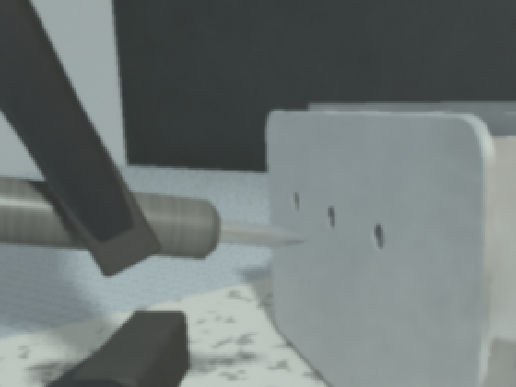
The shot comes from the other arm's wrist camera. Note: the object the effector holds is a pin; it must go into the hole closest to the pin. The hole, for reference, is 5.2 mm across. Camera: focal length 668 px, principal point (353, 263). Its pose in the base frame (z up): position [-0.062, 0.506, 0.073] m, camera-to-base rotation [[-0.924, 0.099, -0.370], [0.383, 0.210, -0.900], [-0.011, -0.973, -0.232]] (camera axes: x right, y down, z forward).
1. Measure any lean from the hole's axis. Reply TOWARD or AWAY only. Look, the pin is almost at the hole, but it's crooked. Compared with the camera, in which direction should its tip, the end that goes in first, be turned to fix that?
TOWARD
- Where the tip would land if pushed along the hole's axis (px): (378, 233)
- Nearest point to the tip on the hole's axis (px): (308, 243)

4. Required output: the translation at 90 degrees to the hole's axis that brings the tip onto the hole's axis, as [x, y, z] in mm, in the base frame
[0.0, -0.1, -0.6]
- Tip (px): (308, 240)
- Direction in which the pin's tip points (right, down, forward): [0.91, 0.08, 0.41]
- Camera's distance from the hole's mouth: 13.6 cm

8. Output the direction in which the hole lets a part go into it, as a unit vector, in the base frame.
[-1.00, 0.00, 0.00]
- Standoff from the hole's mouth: 14.9 mm

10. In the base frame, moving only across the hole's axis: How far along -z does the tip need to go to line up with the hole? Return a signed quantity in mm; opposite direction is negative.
0.6

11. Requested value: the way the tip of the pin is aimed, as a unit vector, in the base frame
[-0.98, -0.01, -0.18]
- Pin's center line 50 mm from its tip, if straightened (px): (25, 265)

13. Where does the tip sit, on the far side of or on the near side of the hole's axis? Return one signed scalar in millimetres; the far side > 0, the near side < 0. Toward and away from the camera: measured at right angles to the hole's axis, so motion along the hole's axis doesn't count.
-0.2

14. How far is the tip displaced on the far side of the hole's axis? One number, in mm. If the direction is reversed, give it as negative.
-0.2

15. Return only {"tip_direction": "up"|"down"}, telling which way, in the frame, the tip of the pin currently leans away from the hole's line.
{"tip_direction": "down"}

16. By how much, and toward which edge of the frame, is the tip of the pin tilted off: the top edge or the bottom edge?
10° toward the bottom edge
